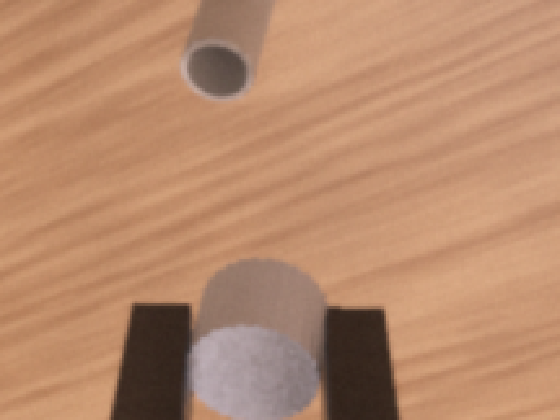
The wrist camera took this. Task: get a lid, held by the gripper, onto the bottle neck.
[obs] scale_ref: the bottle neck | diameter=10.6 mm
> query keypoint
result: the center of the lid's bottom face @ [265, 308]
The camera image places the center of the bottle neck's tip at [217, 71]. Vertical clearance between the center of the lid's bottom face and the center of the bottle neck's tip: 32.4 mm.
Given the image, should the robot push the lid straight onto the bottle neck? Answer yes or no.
No. Tilt the lid's rear end 7 deg away from the camera, pivoting on its leading end. Move the lid 14.2 mm left and 8.8 mm toward the camera. Then slide it straight on.
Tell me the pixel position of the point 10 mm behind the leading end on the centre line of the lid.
[255, 360]
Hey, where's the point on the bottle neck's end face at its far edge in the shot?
[210, 100]
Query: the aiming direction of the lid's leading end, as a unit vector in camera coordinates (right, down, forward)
[0.11, -0.71, 0.69]
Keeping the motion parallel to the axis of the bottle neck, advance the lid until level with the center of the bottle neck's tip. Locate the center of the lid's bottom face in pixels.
[301, 145]
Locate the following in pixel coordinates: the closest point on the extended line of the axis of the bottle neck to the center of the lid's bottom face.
[168, 233]
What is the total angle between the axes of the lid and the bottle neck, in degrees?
7 deg
